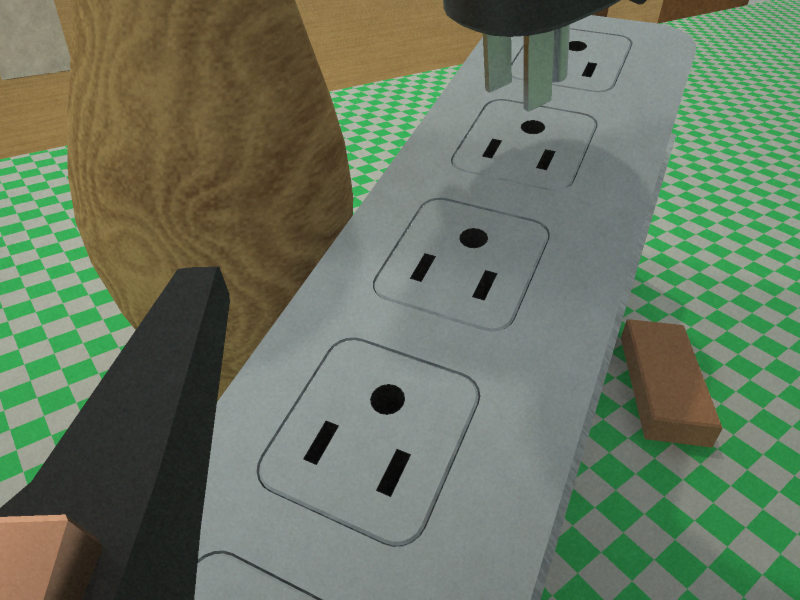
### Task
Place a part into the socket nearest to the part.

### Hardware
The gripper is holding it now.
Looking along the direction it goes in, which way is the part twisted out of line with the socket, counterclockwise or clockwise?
It's twisted 32° clockwise out of line.
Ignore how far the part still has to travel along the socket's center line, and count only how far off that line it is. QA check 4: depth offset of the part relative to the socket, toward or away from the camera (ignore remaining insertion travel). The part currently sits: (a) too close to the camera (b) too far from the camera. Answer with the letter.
b
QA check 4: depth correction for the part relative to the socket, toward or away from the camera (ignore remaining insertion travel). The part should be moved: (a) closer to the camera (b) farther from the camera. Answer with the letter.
a
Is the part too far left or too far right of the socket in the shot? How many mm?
Right, 1 mm
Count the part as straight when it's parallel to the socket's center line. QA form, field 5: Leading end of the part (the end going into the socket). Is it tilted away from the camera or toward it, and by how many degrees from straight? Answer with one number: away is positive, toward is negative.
-5°
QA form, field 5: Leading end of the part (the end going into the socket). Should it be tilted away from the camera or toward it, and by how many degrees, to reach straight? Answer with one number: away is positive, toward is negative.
5°
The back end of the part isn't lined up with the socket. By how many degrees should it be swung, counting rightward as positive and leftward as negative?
+5°
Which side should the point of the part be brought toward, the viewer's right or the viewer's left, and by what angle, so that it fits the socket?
The viewer's left, 5°
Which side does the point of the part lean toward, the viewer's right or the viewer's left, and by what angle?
The viewer's right, 5°
